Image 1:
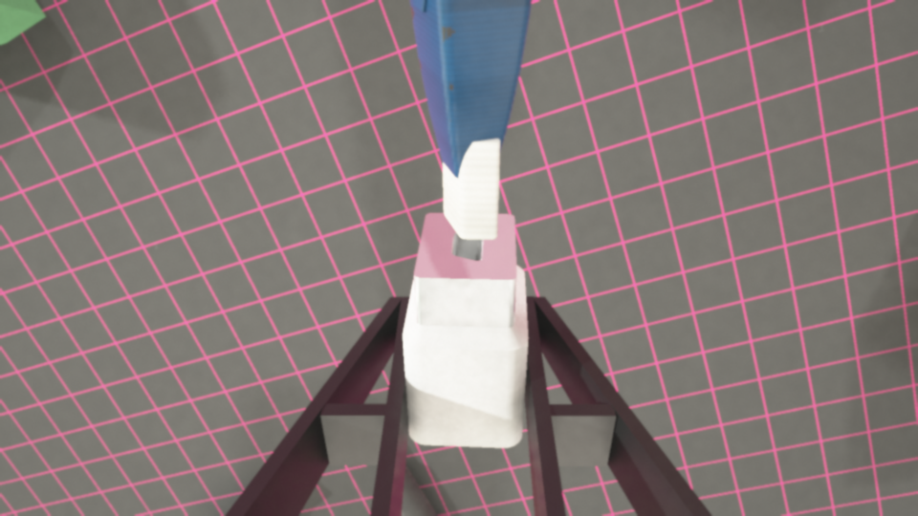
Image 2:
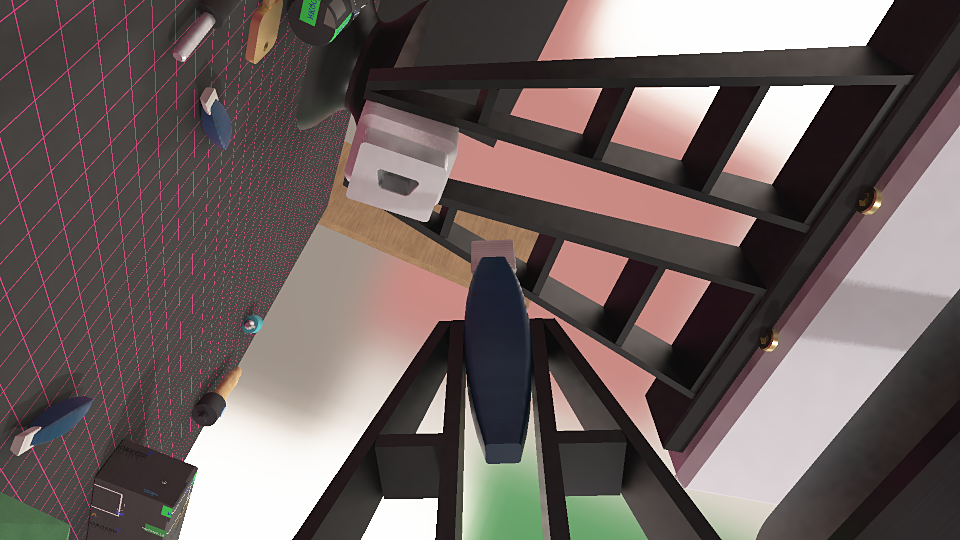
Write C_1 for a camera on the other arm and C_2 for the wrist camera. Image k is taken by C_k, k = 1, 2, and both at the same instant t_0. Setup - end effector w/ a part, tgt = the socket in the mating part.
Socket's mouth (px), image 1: [467, 243]
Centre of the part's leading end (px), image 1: [467, 223]
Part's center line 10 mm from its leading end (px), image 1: [467, 101]
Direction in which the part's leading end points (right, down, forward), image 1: [0.01, 0.84, 0.54]
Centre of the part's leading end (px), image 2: [492, 247]
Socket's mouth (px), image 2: [395, 183]
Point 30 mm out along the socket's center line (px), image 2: [372, 293]
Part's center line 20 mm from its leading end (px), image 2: [496, 331]
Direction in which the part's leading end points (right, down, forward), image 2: [-0.01, -0.57, 0.82]
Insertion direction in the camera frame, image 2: [0.00, -0.56, 0.83]
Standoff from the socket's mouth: 11.3 mm
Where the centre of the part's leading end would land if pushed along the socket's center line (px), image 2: [491, 210]
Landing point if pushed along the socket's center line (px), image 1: [467, 335]
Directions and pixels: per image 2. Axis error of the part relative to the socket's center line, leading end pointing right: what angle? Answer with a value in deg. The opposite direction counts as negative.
-1
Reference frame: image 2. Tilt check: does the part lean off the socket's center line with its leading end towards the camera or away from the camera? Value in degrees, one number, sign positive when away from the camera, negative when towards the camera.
0
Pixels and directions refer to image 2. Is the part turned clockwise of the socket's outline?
No.
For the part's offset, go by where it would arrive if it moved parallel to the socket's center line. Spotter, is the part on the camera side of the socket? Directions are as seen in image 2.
No
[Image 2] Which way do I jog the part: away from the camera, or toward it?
toward
